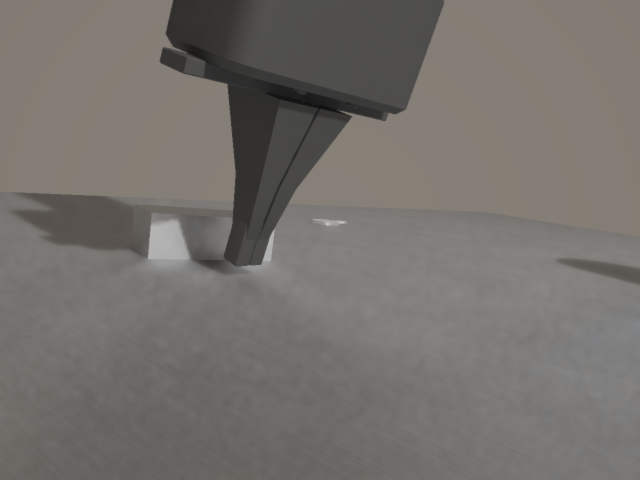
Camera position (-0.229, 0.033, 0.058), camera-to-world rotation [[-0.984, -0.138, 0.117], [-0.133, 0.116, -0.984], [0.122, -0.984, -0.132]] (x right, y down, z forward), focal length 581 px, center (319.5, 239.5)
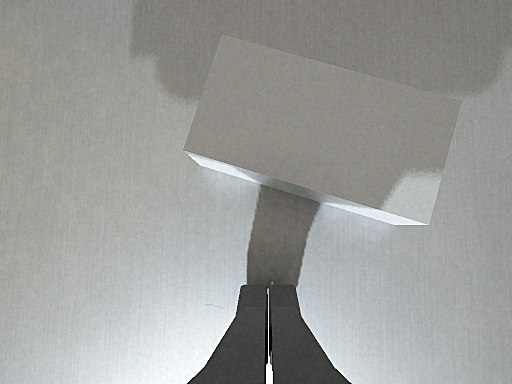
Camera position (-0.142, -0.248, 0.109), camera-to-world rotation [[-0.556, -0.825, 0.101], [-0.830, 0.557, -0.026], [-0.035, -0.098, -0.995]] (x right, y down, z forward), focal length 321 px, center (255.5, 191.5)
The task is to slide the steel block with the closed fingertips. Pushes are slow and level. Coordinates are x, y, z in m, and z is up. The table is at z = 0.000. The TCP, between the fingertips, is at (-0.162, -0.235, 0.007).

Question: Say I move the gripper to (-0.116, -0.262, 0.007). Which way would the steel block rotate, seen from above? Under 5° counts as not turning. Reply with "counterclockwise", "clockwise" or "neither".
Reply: clockwise

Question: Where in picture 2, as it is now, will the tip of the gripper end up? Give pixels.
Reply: (258, 134)

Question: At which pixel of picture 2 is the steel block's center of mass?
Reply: (315, 137)

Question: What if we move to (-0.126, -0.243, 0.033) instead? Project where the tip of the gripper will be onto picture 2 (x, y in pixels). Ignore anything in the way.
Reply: (213, 177)

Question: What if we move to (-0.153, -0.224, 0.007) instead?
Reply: (225, 295)
